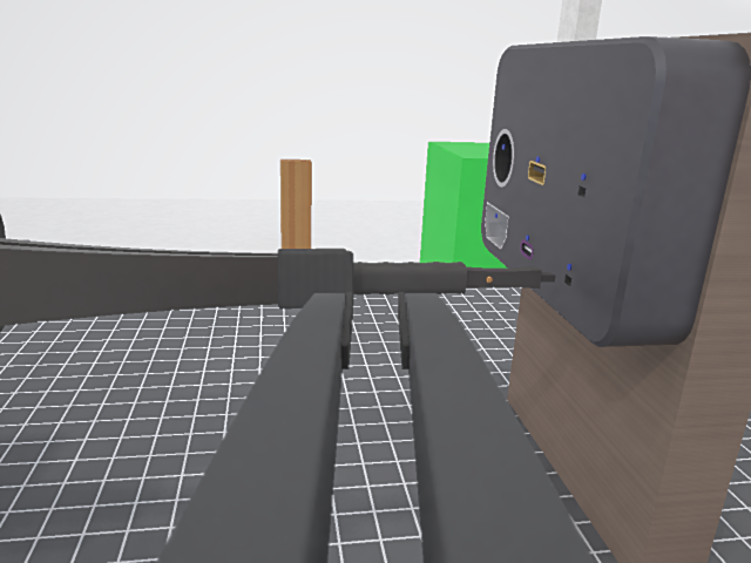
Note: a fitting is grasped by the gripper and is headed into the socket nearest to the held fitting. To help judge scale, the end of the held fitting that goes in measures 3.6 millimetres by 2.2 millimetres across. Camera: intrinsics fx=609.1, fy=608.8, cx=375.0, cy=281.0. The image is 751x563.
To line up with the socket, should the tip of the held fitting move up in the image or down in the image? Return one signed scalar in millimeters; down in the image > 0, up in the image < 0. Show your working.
Tip at [552, 277], socket at [567, 280]
Gap along the axis ≈ 4.7 mm
Pushed straight in, it lands at [567, 277]
Its miss has a component of 3.4 px up in the image
Scale that way ≈ 3.31 px/mm
Offset = 3.4 / 3.31 = 1.0 mm
So: +1.0
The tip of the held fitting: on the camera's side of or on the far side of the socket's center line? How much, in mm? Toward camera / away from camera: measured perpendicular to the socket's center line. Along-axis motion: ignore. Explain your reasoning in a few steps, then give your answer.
Tip at [552, 277], socket at [567, 280]
Gap along the axis ≈ 4.7 mm
Pushed straight in, it lands at [567, 277]
Its miss has a component of 0.4 px away from the camera
Scale that way ≈ 1.56 px/mm
Offset = 0.4 / 1.56 = 0.3 mm
So: 0.3 mm to the far side
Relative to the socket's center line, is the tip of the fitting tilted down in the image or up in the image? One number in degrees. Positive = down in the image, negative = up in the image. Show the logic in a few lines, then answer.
Tip at [552, 277]
50 mm back along its center line: [388, 278]
If it were straight, that would be at [389, 279]
The difference has a component of 1.1 px up in the image
At about 3.47 px/mm, that's 1.1 / 3.47 = 0.3 mm
Its back end leans asin(0.3 / 50) = 0° that way
So: 0
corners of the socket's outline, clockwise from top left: [565, 273], [571, 278], [570, 287], [564, 282]
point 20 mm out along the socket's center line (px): [504, 281]
